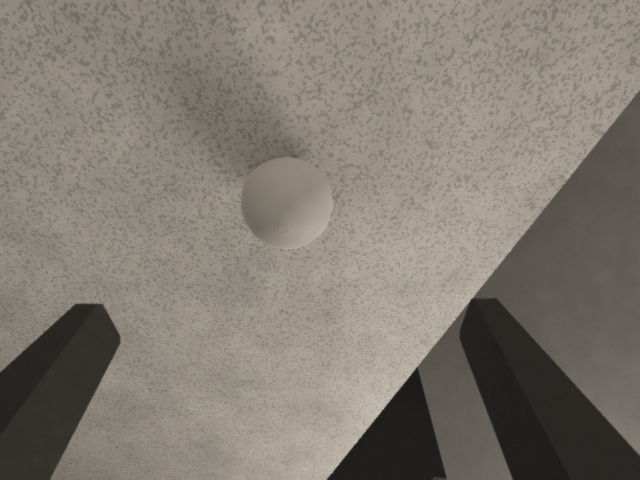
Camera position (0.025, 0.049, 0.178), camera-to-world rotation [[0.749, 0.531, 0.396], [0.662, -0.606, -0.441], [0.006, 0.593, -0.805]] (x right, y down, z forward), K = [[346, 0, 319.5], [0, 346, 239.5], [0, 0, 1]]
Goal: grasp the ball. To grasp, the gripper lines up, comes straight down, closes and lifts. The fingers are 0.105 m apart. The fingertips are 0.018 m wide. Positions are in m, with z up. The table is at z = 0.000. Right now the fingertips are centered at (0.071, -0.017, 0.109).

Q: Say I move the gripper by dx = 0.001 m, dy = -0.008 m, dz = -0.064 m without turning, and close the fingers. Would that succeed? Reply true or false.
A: false

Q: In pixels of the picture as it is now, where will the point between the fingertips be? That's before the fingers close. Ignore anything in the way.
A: (287, 220)
